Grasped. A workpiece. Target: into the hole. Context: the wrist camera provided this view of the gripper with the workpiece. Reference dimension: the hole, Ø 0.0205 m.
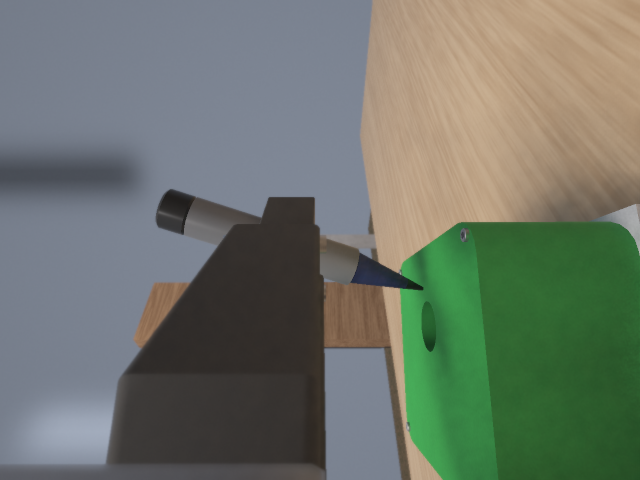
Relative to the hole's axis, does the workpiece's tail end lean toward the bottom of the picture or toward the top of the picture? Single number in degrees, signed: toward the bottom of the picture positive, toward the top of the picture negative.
-16
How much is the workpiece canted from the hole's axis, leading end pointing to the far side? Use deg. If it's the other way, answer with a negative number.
11
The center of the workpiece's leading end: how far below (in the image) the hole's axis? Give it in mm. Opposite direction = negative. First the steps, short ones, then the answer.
Leading end at [422, 288], hole at [428, 326]
Gap along the axis ≈ 1.5 mm
Pushed straight in, it lands at [426, 288]
Its miss has a component of 37.4 px toward the top of the picture
Scale that way ≈ 2.43 px/mm
Offset = 37.4 / 2.43 = 15.4 mm
Final answer: -15.4
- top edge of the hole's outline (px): [426, 301]
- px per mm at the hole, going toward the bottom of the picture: 2.5
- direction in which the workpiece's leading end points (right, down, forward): [0.94, 0.30, 0.14]
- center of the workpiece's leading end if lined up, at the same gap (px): [424, 326]
